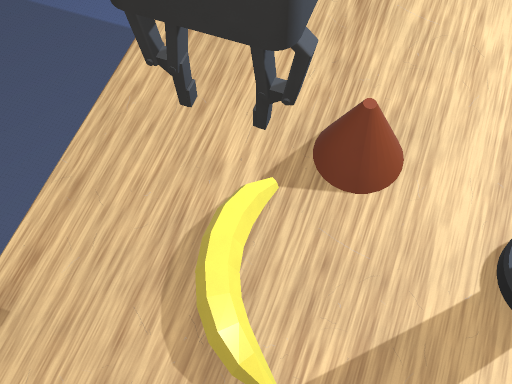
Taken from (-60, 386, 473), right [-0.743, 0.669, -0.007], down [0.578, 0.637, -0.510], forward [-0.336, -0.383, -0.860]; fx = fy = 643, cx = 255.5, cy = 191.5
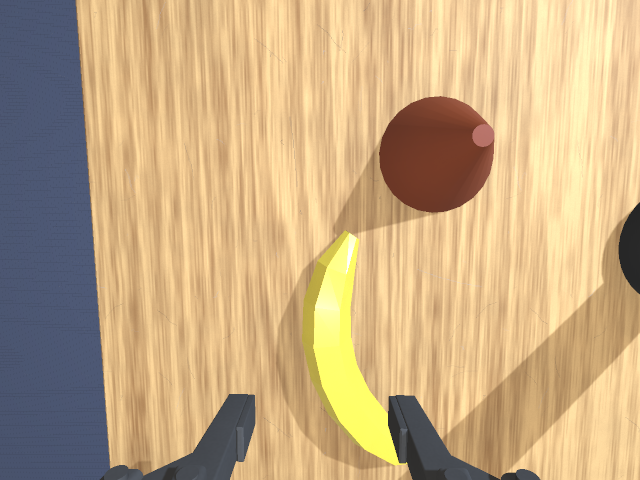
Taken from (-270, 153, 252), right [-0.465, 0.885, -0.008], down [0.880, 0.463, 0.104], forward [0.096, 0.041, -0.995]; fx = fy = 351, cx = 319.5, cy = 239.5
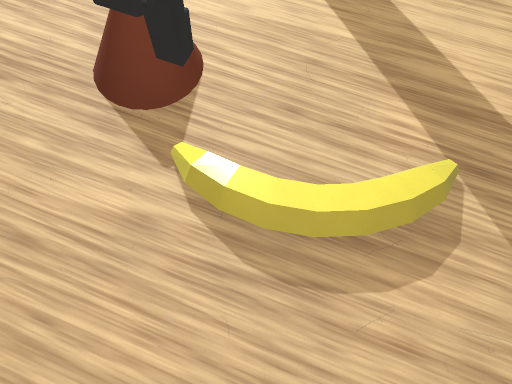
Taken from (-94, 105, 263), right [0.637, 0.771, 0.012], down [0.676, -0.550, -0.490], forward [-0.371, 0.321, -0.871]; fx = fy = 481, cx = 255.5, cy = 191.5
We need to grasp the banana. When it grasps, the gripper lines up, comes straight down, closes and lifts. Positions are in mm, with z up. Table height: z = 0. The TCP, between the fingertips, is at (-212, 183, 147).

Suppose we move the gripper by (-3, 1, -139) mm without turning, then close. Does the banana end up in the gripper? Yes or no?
Yes

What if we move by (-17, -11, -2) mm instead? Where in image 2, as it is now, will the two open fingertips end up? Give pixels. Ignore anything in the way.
(249, 344) and (381, 345)

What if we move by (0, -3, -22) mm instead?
(258, 371) and (369, 372)

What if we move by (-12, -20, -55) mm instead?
(250, 299) and (340, 300)

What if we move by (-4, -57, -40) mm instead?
(157, 285) and (256, 286)

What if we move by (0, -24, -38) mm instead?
(222, 331) and (321, 331)

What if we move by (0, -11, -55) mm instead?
(256, 330) and (345, 331)

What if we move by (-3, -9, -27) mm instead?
(251, 353) and (358, 353)
